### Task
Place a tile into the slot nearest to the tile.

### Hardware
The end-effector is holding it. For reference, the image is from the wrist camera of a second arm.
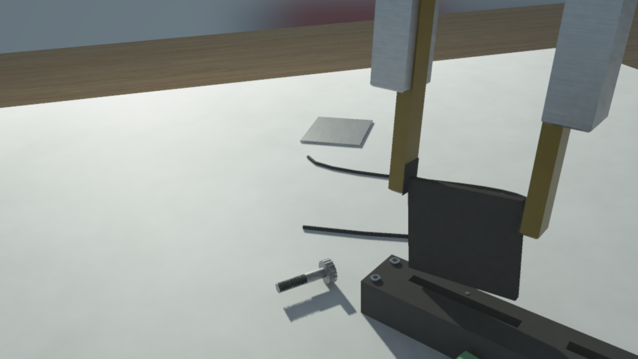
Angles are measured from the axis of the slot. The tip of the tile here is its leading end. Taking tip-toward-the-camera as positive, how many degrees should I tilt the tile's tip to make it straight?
-6 degrees

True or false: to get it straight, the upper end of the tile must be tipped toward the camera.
True

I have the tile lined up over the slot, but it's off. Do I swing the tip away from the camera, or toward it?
Away from the camera.

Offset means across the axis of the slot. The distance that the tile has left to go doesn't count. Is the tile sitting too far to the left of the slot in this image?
Yes

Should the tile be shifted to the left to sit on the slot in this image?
No

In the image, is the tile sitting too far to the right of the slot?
No

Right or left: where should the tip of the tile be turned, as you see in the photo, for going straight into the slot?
left

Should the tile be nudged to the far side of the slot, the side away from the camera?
No

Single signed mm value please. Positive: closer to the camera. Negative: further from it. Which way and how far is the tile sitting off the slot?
-3.5
